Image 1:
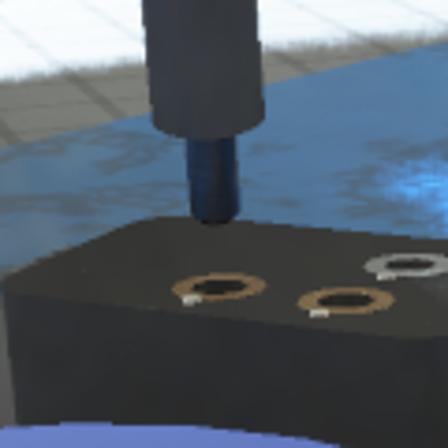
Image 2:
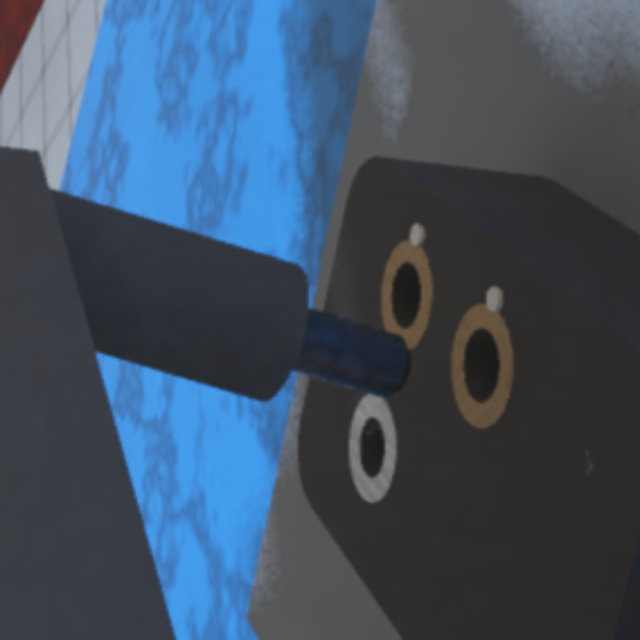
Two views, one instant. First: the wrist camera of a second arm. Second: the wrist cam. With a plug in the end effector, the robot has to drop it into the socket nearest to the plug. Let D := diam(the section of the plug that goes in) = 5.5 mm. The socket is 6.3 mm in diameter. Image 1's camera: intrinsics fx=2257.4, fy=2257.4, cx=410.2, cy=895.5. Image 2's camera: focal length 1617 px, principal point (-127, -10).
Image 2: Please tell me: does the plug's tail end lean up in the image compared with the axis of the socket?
yes
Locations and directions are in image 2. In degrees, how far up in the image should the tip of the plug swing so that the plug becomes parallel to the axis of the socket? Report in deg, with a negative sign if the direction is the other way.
10
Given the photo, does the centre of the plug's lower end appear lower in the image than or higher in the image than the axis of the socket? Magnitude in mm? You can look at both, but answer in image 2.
1.0 mm lower
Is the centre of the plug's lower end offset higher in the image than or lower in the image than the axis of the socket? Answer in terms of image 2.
lower
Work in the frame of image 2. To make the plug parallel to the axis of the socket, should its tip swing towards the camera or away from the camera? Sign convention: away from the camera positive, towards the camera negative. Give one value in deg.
1
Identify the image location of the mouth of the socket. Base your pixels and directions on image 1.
(219, 287)
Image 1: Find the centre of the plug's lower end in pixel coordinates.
(216, 218)
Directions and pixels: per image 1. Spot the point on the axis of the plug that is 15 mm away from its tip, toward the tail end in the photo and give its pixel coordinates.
(205, 79)
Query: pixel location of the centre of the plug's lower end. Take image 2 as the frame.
(400, 369)
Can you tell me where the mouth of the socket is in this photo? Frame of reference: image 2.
(481, 365)
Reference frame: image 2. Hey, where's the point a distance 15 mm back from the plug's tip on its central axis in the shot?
(232, 318)
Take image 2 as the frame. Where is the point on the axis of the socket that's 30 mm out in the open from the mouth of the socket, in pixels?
(139, 328)
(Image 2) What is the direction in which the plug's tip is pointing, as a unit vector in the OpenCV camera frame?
[0.95, 0.30, 0.06]
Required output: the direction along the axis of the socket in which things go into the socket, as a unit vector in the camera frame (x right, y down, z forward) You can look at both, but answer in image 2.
[0.99, 0.13, 0.11]
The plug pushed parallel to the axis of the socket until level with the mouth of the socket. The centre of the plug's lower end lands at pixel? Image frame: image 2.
(480, 377)
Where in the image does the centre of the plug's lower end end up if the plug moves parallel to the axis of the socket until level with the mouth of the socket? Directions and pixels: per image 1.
(221, 284)
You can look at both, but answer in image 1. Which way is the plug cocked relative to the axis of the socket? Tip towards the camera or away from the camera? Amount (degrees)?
10 degrees away
